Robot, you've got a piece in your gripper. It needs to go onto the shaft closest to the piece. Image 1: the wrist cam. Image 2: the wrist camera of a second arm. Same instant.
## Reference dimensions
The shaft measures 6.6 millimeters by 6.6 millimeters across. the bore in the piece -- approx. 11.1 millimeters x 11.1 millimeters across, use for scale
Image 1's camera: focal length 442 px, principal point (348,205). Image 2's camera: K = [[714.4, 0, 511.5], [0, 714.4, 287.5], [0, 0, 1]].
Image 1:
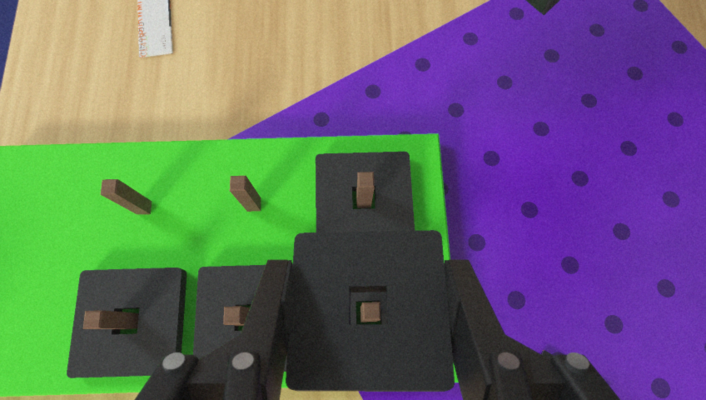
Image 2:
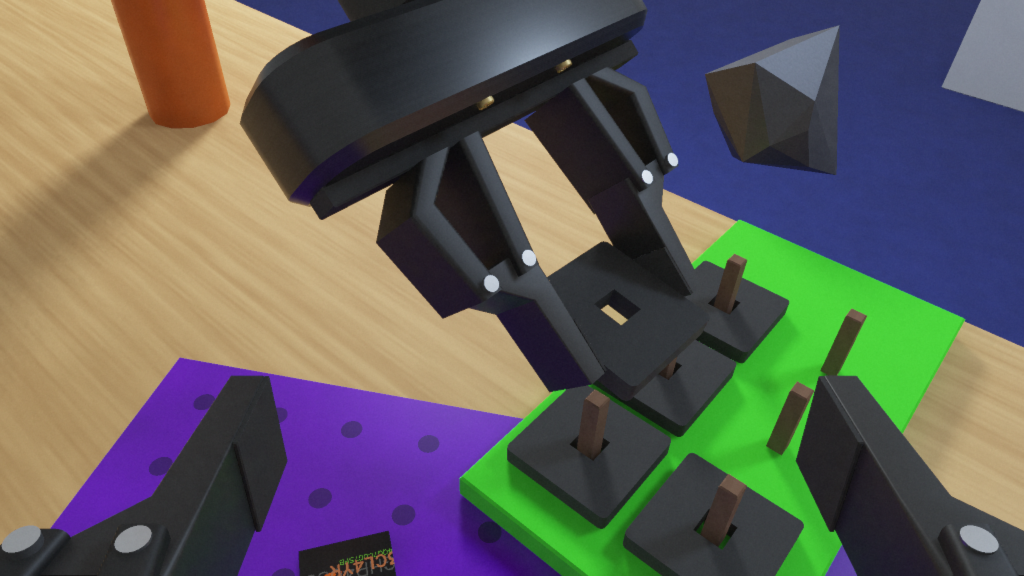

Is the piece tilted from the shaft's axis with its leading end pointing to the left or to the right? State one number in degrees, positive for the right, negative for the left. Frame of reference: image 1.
+4

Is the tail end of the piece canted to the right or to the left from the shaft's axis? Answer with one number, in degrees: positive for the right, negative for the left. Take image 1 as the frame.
-4

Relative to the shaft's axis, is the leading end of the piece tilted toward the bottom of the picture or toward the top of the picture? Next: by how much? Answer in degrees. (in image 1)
9 deg down

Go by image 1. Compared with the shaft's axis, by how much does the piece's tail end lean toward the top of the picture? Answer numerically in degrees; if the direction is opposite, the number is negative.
+9

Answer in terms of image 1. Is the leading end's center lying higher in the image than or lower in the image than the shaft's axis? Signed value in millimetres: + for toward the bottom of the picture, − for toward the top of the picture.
+1.2

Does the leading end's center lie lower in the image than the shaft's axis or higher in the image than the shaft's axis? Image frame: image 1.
Lower

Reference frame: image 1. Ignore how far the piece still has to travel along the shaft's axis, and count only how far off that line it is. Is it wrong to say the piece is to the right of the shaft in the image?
Yes

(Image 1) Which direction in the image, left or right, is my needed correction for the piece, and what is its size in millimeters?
Right, 2.6 mm

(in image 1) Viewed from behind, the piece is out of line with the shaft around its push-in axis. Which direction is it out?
Clockwise

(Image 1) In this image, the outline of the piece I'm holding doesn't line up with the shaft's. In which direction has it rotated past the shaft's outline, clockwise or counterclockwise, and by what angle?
Clockwise, 2°.
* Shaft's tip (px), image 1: (371,311)
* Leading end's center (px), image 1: (368,310)
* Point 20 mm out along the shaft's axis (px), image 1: (374,308)
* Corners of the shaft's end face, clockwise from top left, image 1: (364,303), (378,303), (379,318), (364,318)
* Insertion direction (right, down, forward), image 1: [0.00, 0.27, 0.96]
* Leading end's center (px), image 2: (610,322)
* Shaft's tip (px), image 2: (597,398)
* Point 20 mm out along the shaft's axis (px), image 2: (603,359)
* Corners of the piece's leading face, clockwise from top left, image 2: (513,312), (598,255), (703,331), (625,404)
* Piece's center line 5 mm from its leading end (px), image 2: (615,311)
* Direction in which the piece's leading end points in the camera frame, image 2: [-0.19, 0.70, 0.69]
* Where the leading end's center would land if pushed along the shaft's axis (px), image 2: (599,392)
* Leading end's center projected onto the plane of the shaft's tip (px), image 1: (364,314)

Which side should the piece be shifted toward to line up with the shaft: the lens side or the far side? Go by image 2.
the lens side

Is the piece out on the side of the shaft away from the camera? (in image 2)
Yes

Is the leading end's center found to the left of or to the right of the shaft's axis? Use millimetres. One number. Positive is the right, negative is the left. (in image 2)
+0.3

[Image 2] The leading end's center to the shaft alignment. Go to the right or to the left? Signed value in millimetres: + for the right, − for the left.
-0.3
